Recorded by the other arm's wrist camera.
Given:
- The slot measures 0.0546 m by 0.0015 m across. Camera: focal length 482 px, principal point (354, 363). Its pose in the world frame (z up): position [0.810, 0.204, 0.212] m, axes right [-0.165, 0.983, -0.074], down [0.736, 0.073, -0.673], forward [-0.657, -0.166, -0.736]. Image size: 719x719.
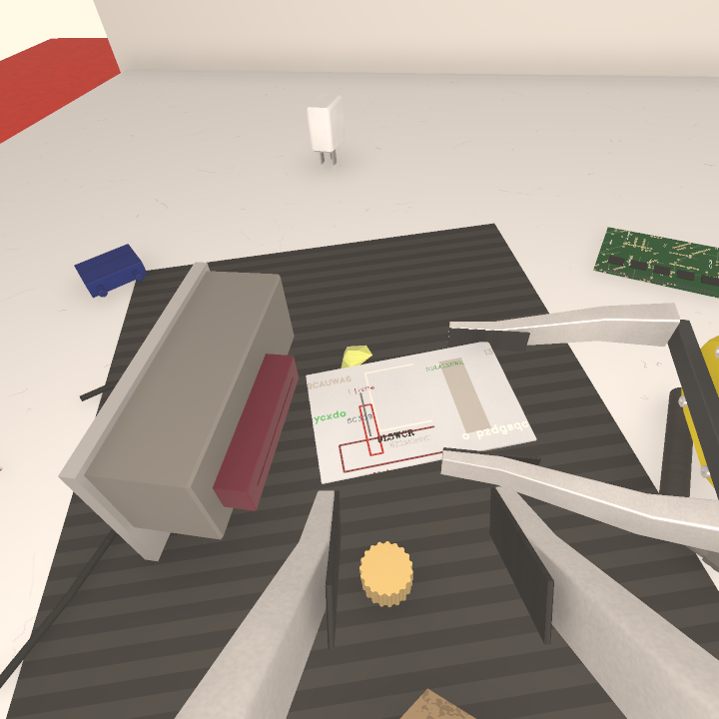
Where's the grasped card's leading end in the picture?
(312, 425)
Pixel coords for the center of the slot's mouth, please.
(276, 426)
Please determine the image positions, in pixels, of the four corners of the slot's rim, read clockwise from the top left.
(292, 378), (292, 380), (258, 484), (257, 482)
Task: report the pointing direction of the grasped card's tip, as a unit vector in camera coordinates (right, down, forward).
[-0.98, 0.19, -0.05]
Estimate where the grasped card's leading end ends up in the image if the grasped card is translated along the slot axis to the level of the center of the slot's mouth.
(278, 421)
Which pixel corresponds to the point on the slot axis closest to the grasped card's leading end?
(311, 430)
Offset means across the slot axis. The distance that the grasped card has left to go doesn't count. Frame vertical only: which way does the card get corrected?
Toward the bottom
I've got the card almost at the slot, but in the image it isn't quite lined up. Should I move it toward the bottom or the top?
bottom
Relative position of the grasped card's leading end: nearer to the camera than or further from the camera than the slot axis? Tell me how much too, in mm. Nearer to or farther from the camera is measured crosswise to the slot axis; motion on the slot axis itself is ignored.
Further, 1.8 mm
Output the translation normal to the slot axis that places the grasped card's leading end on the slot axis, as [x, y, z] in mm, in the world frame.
[2.8, 0.0, 0.3]
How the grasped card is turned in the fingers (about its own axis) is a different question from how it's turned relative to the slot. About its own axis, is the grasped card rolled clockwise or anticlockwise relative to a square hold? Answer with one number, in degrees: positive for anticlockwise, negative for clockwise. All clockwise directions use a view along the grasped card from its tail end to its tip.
0
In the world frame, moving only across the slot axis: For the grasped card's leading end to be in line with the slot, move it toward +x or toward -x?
+x
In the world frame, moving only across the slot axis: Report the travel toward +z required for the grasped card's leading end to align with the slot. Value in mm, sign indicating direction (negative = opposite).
0.3
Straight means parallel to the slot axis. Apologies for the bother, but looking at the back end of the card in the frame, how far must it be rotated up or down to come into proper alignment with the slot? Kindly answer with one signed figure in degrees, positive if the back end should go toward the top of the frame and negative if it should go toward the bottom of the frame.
-17°
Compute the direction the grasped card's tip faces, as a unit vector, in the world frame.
[0.33, -0.94, -0.02]
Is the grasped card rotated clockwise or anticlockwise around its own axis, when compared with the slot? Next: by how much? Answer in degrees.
Anticlockwise, 3°
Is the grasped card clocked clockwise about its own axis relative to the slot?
No
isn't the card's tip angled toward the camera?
yes
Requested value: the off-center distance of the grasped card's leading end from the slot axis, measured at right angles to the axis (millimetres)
2.8 mm
